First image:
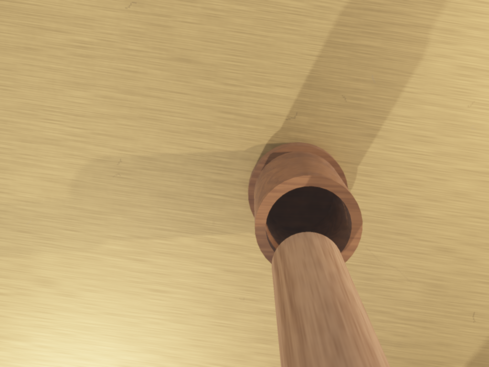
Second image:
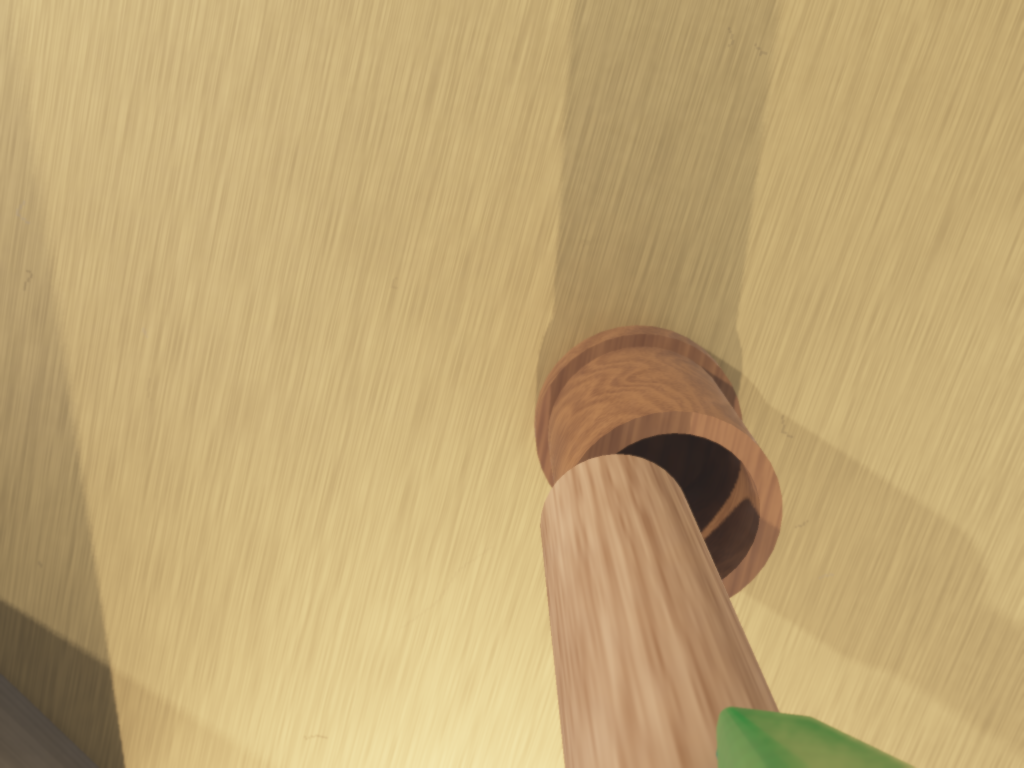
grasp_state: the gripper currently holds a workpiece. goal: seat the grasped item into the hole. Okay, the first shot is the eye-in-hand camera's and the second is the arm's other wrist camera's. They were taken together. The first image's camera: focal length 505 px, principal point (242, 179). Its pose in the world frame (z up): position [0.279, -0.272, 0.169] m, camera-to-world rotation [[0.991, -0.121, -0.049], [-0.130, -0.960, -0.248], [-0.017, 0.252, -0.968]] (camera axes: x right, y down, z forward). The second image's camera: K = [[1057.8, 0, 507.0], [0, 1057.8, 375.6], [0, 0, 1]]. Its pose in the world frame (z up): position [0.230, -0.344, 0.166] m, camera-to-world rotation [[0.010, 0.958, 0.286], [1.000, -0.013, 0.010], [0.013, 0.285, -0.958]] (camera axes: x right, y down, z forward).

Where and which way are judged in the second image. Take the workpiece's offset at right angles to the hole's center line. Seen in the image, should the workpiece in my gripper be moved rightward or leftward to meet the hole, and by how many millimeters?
Rightward, 7.2 mm
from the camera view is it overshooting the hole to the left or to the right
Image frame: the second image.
to the left
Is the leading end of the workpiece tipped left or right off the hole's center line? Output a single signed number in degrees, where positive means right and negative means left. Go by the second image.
0.0
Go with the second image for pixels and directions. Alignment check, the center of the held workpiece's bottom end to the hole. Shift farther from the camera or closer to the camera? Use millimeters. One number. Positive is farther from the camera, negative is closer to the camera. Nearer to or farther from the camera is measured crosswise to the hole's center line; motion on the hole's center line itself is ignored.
4.4
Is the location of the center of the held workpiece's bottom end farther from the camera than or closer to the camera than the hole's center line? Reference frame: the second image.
Closer
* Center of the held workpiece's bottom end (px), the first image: (307, 265)
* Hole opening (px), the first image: (308, 227)
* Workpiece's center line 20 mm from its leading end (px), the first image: (316, 301)
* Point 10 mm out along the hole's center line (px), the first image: (312, 241)
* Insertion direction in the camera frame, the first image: [0.02, -0.25, 0.97]
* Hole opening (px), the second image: (671, 516)
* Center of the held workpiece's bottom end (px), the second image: (614, 524)
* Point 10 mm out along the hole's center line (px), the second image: (684, 550)
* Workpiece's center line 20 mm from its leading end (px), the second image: (635, 602)
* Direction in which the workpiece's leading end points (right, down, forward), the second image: [-0.01, -0.29, 0.96]
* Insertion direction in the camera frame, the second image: [-0.01, -0.29, 0.96]
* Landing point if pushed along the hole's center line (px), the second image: (609, 504)
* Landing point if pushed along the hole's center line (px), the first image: (304, 256)
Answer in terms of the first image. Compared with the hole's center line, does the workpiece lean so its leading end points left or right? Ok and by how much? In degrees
0.0°
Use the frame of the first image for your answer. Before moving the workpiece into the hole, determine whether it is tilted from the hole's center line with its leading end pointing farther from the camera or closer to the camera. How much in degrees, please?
0.0°
